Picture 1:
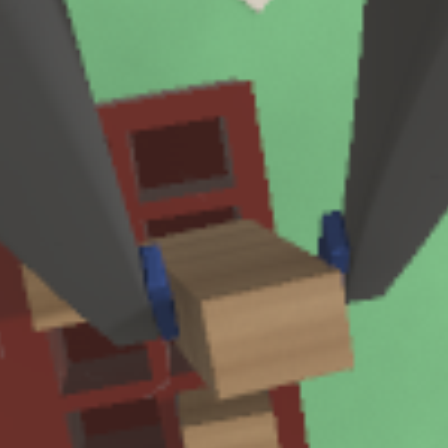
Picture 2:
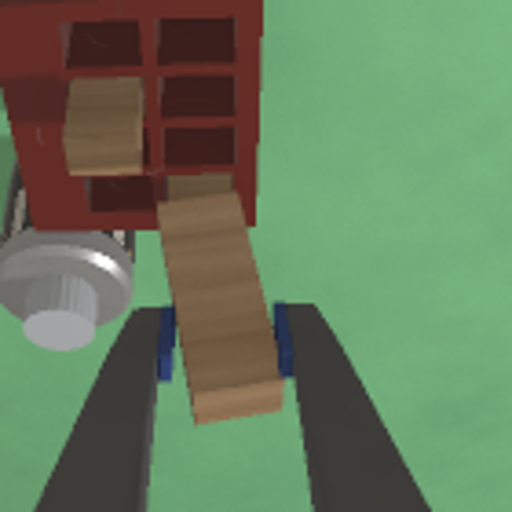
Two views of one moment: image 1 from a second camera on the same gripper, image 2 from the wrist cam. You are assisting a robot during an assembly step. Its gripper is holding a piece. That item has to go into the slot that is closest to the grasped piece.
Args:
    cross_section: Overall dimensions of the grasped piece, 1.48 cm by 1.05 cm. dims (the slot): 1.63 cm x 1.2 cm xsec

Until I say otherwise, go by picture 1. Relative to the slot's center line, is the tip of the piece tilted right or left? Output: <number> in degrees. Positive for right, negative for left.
-9
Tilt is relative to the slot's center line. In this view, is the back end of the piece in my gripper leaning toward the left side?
No
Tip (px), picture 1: (201, 267)
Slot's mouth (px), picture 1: (196, 248)
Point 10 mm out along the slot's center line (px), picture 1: (198, 257)
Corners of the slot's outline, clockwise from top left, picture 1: (142, 221), (239, 204), (250, 274), (154, 291)
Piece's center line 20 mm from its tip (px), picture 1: (235, 296)
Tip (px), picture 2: (198, 215)
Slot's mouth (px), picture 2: (197, 96)
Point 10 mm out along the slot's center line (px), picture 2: (197, 128)
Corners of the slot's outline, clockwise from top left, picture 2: (158, 76), (235, 74), (235, 116), (160, 118)
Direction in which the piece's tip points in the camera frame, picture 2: [-0.18, -0.83, 0.54]
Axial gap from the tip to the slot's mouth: 37.2 mm
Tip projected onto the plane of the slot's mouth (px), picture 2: (197, 85)
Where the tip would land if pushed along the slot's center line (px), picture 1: (193, 229)
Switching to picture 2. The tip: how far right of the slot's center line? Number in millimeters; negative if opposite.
-0.1
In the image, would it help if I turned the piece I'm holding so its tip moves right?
Yes
